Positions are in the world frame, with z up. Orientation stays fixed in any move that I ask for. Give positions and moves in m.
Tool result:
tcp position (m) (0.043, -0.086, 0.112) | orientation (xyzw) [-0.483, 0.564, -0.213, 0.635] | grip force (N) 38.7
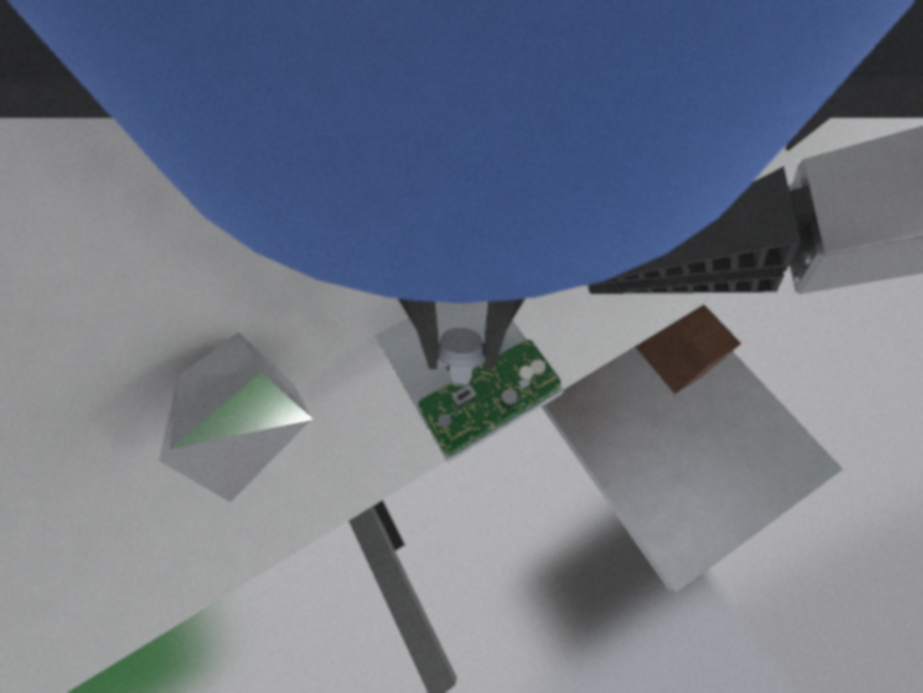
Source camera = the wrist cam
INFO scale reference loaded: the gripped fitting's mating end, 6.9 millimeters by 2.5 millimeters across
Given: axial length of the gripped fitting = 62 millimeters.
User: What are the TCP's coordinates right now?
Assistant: (0.043, -0.086, 0.112)
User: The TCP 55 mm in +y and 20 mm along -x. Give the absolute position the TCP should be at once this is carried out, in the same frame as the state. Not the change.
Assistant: (0.023, -0.031, 0.112)
